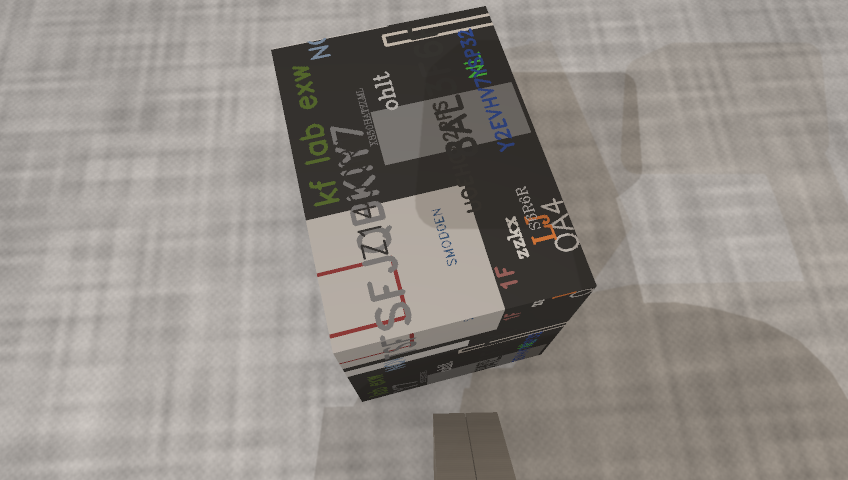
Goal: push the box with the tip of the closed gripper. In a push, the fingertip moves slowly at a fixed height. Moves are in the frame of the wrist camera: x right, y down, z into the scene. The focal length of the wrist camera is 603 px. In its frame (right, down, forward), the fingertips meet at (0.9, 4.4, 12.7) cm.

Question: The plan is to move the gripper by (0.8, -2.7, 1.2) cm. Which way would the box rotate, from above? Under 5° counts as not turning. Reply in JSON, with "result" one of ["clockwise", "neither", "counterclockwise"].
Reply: {"result": "counterclockwise"}

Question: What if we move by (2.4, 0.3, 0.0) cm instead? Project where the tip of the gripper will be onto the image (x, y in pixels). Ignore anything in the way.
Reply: (576, 460)

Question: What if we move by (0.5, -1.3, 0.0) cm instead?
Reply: (489, 384)

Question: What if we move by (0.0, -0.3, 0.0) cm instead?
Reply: (464, 433)
